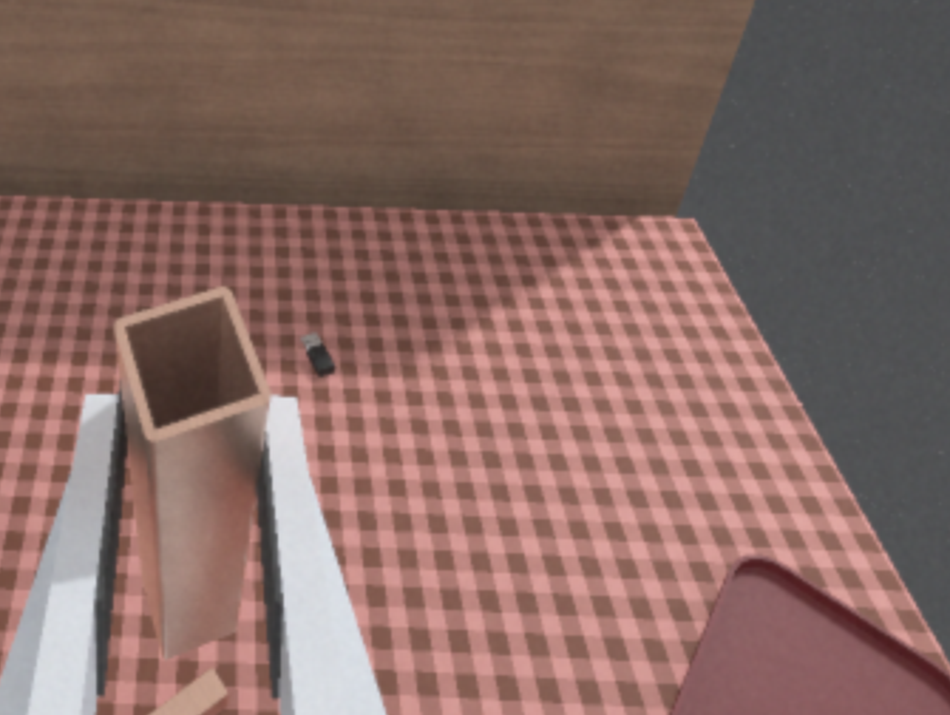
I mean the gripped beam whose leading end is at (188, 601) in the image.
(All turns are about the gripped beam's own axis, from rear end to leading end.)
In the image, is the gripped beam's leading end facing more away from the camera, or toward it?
away
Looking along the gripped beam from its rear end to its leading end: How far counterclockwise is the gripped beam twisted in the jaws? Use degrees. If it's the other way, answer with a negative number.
19
